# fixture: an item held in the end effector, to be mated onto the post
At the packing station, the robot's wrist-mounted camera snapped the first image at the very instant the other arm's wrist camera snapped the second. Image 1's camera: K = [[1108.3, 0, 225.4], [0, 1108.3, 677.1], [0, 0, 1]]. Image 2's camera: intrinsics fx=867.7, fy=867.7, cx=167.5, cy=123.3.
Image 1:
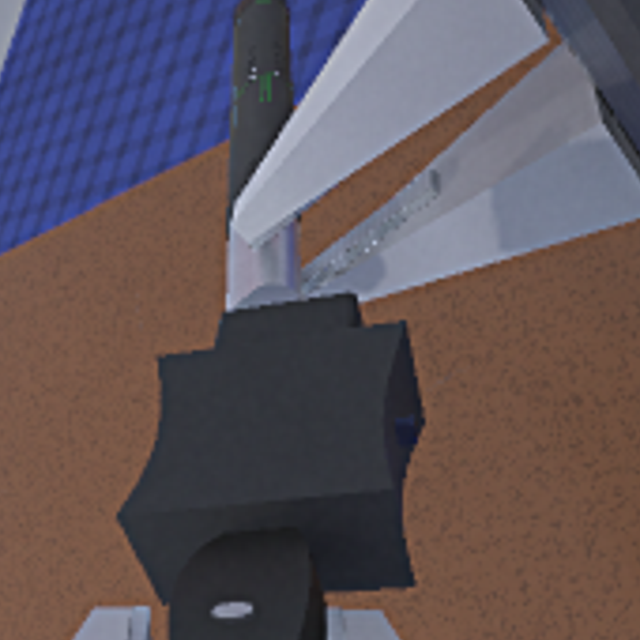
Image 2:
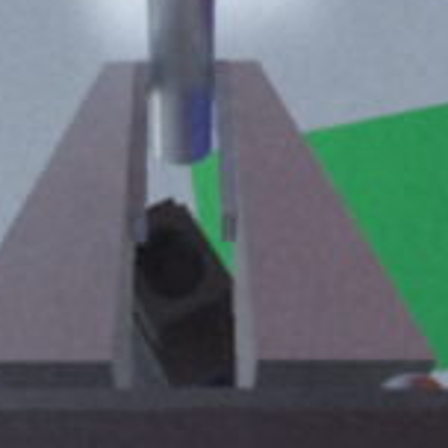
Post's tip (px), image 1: (264, 319)
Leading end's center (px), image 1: (299, 346)
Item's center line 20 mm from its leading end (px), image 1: (282, 458)
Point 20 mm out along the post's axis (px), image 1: (264, 396)
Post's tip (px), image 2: (182, 137)
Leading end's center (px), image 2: (169, 261)
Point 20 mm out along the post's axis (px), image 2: (182, 229)
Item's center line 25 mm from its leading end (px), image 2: (177, 330)
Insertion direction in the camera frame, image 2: [-0.02, -0.75, -0.66]
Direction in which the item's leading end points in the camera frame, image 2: [-0.05, -0.61, -0.79]
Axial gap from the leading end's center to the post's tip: 18.8 mm
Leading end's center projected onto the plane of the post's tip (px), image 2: (167, 174)
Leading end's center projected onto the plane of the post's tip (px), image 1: (295, 275)
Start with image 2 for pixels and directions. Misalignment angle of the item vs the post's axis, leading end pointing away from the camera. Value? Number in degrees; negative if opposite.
-11.3
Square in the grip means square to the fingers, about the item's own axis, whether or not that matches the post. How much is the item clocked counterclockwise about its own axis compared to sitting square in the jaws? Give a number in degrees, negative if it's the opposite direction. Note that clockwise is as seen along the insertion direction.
16.0
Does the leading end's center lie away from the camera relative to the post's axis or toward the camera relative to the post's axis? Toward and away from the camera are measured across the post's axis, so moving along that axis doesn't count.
Toward
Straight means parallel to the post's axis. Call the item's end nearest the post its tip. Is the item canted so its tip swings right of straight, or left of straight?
Left
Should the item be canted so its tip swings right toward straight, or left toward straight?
Right
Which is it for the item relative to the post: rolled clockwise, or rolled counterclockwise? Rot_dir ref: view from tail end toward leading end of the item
Clockwise
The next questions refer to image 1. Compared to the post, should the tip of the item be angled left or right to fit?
Left.
